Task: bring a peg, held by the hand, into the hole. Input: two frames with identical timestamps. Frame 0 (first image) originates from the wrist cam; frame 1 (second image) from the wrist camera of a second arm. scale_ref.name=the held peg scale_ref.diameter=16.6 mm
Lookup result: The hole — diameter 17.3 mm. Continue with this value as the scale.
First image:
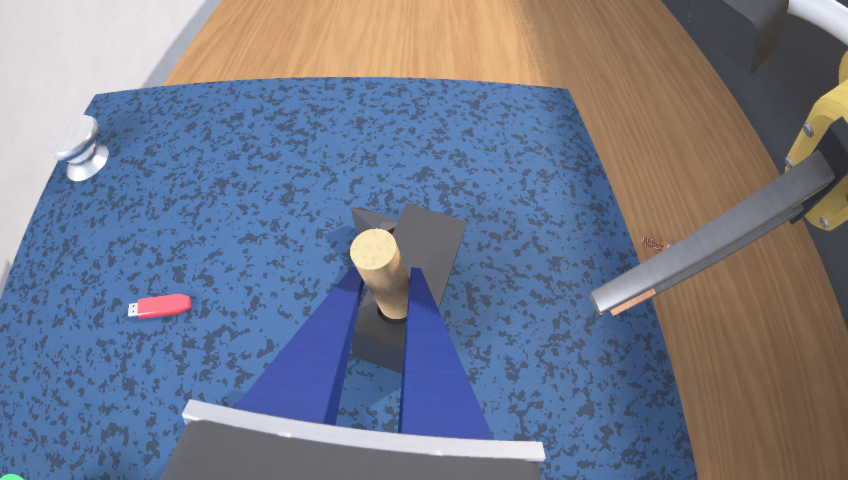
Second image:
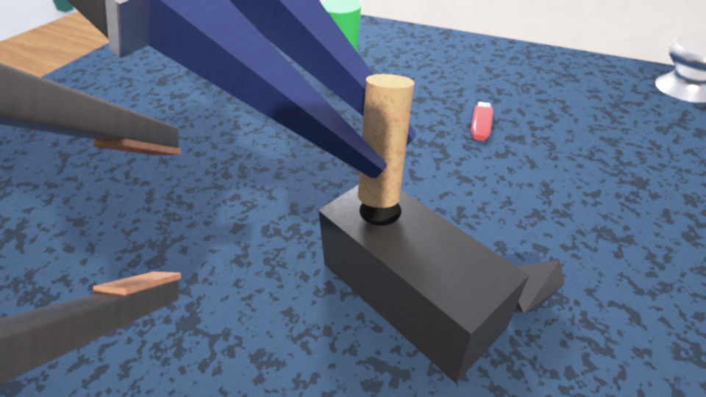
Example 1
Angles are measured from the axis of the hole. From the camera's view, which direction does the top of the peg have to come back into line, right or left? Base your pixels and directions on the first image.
Right
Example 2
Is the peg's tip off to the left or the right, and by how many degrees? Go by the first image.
The right, 14°
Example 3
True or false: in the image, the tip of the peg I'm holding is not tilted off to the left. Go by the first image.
True
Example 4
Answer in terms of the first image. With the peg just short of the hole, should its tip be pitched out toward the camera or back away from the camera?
Out toward the camera
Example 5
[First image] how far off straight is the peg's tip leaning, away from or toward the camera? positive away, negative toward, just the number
+4°
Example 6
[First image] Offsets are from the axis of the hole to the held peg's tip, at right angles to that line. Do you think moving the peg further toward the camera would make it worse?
Yes
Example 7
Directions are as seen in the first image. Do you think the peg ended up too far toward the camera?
Yes
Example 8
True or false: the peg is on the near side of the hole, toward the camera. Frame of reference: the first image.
True
